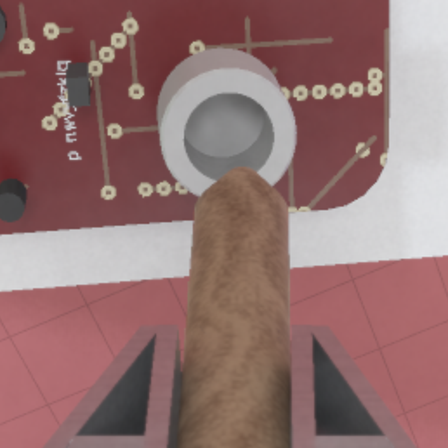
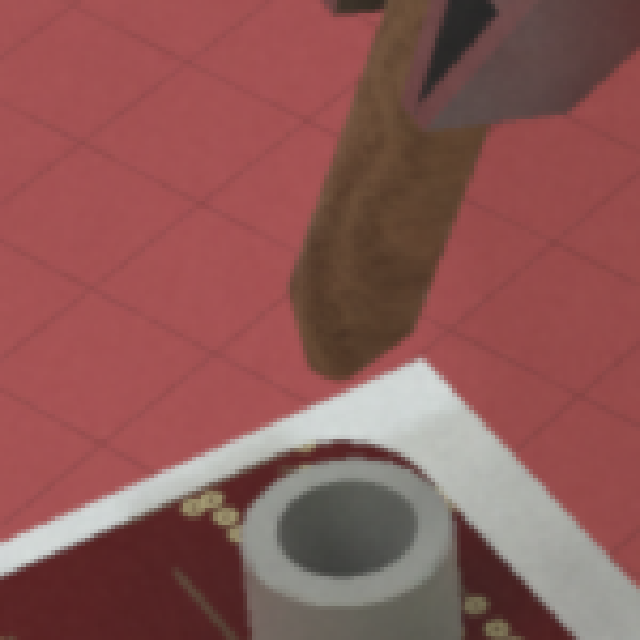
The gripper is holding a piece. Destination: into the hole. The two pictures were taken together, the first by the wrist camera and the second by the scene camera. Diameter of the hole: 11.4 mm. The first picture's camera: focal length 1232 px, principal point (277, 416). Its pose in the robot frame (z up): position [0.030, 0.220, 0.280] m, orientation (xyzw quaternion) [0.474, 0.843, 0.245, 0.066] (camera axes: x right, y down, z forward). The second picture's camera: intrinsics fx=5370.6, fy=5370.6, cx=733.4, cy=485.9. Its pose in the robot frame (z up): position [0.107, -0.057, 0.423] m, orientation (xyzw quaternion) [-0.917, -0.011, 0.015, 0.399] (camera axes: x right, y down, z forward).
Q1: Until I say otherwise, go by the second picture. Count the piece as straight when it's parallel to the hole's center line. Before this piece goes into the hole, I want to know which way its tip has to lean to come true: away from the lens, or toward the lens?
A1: Away from the lens

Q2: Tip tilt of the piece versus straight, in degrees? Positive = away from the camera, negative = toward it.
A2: -1.7°

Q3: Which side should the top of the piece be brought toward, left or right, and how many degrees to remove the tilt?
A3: Left, 19.8°

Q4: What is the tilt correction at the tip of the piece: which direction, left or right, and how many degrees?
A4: Right, 19.8°
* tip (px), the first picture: (242, 181)
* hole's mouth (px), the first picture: (229, 138)
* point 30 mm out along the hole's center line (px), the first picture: (253, 218)
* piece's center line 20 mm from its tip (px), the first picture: (238, 301)
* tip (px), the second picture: (331, 363)
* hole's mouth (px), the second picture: (347, 528)
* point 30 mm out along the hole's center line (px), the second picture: (320, 242)
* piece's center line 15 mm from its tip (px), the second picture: (384, 215)
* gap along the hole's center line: 17.7 mm
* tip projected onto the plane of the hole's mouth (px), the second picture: (347, 528)
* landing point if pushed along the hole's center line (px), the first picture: (229, 138)

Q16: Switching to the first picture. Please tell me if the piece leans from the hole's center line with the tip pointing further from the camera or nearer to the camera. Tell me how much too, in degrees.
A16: 16.4° nearer

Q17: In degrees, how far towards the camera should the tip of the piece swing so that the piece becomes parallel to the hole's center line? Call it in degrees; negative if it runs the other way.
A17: -16.4

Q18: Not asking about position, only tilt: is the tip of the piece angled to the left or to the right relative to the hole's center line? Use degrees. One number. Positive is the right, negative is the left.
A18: 11.4
